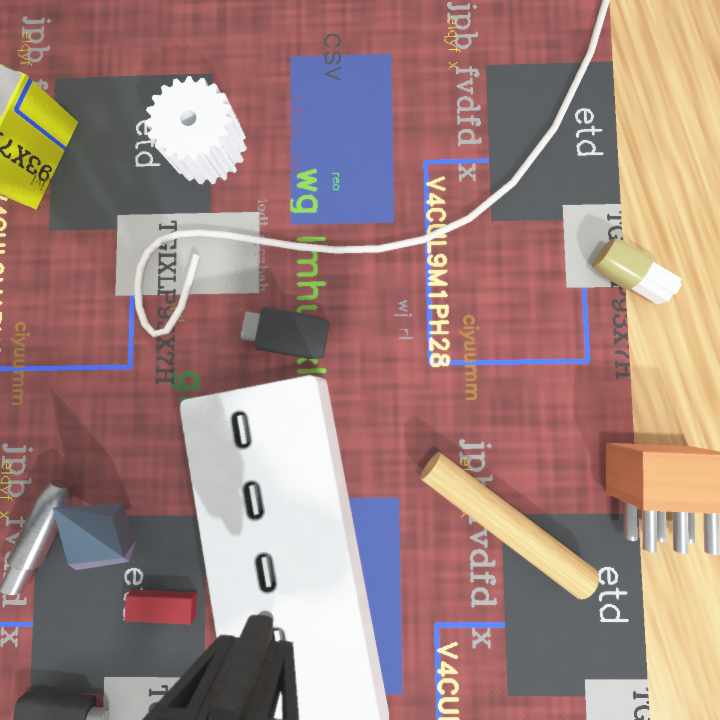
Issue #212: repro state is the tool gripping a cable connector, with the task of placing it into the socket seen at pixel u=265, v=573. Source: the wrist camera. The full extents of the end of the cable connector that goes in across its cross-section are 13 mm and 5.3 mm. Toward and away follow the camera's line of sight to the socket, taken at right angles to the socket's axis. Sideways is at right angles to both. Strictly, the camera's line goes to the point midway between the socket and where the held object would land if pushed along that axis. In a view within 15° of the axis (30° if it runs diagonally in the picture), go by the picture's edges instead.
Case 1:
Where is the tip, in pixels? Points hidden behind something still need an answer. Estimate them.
(264, 631)
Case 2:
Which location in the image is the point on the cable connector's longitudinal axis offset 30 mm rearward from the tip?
(233, 715)
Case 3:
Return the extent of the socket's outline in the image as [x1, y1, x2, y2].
[255, 553, 275, 592]
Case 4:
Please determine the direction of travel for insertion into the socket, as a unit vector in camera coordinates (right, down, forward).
[0.02, 0.07, 1.00]
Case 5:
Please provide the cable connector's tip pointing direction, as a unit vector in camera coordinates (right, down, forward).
[0.01, 0.00, 1.00]
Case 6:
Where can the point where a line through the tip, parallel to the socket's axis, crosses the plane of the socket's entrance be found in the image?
(279, 597)
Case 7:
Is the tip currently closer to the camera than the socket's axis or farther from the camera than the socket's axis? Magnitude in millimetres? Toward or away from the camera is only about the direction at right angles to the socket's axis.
Farther, 5 mm
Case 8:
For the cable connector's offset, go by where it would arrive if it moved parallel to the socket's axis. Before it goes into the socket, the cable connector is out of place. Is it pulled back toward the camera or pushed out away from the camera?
Pushed out
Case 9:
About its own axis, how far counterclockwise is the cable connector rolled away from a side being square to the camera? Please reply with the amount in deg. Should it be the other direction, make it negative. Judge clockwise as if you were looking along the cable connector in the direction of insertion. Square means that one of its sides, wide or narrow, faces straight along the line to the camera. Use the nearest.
15
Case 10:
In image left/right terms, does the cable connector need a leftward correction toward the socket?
Yes
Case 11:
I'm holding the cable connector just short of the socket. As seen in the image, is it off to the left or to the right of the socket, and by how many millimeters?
To the right, 8 mm
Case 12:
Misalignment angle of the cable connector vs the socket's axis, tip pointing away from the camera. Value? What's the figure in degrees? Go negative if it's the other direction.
-3
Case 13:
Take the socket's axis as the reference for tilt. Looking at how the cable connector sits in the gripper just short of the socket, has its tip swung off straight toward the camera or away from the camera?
Its tip has swung 3° toward the camera.
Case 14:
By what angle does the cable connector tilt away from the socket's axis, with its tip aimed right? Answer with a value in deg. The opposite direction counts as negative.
-2
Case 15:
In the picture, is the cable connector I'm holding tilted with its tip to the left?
Yes
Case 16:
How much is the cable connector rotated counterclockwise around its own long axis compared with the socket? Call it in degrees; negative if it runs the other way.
-16
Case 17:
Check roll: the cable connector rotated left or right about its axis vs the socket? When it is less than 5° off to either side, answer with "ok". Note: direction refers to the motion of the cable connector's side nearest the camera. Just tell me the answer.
Right
